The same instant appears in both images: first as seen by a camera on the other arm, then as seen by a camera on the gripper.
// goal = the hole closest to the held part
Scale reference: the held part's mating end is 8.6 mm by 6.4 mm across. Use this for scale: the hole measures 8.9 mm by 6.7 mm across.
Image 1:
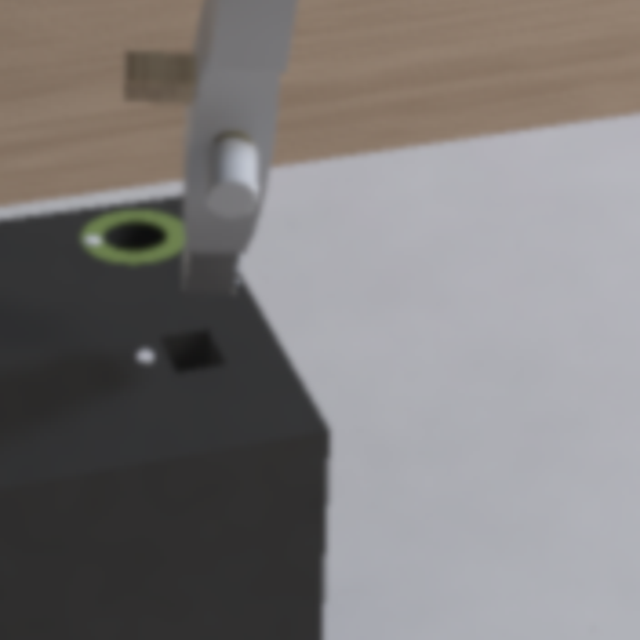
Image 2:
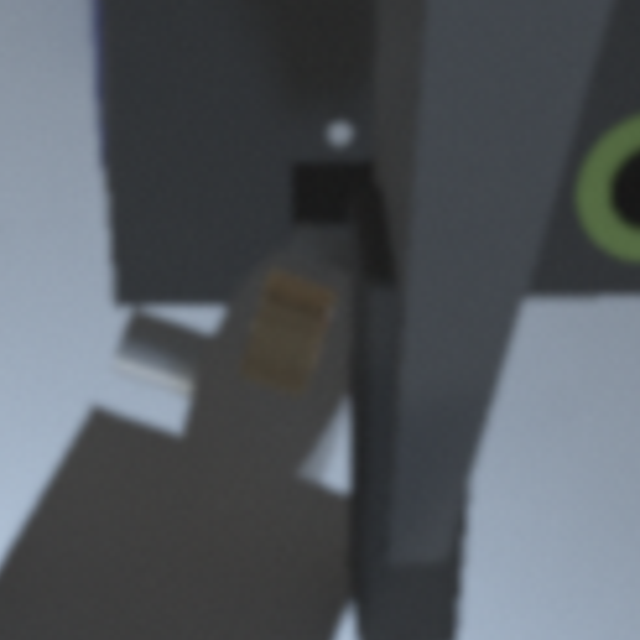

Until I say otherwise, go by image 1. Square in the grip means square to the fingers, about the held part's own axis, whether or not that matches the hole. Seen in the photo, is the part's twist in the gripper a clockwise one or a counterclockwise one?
It's a clockwise twist.

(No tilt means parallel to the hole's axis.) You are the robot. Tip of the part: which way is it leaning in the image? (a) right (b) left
b

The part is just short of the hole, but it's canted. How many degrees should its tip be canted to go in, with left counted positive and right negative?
-5°

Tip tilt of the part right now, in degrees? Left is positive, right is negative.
+5°

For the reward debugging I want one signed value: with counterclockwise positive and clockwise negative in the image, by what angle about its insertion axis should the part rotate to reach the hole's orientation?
14°

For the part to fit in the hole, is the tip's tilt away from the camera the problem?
Yes

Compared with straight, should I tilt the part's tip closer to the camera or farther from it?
Closer to the camera.

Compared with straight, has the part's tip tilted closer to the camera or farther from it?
Farther from the camera.

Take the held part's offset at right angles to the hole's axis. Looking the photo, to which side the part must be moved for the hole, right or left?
Left

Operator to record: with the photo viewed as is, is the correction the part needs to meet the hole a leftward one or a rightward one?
Leftward

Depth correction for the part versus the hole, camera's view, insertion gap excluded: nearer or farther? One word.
farther

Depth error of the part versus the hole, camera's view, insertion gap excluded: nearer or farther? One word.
nearer

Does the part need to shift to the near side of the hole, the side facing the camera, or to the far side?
far
